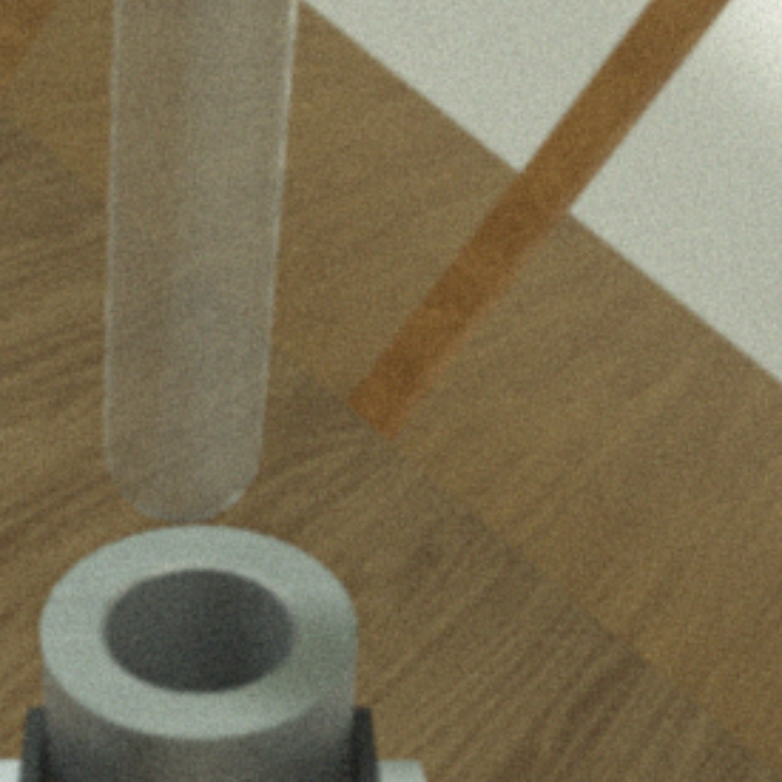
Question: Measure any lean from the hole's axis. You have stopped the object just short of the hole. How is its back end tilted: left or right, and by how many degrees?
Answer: Right, 3°
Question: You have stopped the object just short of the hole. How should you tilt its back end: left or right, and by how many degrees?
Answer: Left, 3°
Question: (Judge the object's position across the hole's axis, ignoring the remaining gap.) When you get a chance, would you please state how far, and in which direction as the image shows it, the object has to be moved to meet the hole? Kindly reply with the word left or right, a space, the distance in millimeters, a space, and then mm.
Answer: right 1 mm
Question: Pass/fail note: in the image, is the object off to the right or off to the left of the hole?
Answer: Off to the left
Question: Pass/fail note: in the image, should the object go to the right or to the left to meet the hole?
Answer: To the right
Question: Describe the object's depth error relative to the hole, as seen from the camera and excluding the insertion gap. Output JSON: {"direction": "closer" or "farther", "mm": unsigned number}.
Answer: {"direction": "closer", "mm": 1}
